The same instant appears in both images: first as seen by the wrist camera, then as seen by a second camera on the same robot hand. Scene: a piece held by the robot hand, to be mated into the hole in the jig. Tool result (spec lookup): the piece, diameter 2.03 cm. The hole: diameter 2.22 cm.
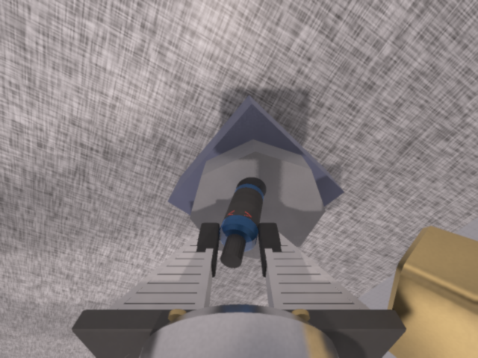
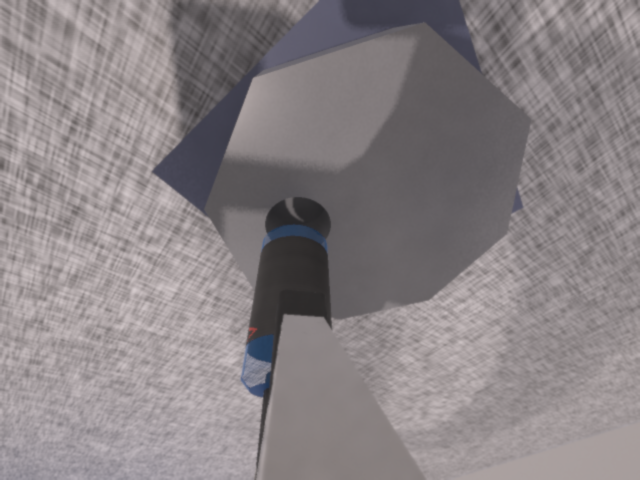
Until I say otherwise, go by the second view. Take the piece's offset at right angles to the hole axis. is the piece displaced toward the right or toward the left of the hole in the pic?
toward the left
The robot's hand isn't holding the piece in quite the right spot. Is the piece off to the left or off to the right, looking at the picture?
It's off to the left.
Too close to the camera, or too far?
Too far.
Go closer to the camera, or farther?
Closer.
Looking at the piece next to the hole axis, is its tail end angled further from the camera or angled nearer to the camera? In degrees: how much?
further, 11°
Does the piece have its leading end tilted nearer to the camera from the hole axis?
yes
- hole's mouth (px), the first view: (251, 190)
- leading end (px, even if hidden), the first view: (249, 194)
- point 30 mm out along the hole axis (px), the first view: (253, 218)
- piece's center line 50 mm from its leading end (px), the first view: (232, 253)
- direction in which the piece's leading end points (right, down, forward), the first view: [0.20, -0.49, 0.85]
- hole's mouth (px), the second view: (298, 226)
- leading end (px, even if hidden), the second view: (295, 242)
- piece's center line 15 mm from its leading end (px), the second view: (293, 282)
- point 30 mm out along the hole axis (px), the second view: (298, 294)
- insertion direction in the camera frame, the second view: [-0.07, -0.60, 0.80]
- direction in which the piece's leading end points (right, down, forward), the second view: [-0.02, -0.74, 0.67]
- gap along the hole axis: 7.0 mm
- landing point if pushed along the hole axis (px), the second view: (295, 230)
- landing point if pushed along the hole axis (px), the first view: (248, 189)
